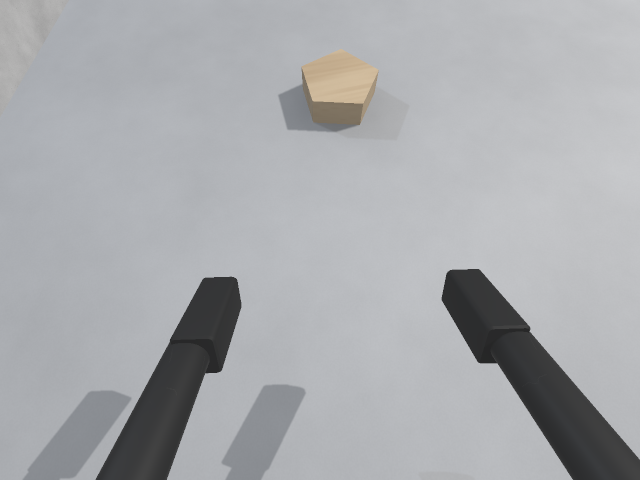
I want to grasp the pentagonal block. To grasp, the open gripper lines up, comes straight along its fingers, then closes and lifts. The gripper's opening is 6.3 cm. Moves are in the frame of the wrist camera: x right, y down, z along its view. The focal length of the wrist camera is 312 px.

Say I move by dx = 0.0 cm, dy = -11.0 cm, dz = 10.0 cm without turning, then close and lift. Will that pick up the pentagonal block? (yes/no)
yes

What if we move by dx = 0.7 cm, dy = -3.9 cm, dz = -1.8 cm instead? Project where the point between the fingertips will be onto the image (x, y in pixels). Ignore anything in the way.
(375, 146)
